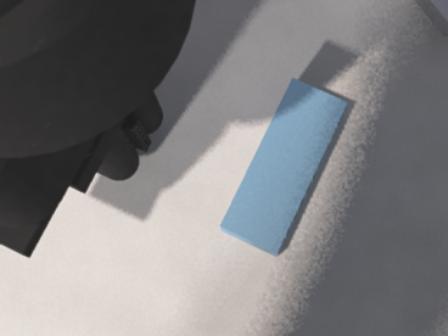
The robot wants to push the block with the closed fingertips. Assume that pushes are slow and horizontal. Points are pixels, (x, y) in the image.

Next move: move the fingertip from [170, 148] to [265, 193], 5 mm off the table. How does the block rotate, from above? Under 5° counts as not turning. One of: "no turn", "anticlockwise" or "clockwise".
anticlockwise
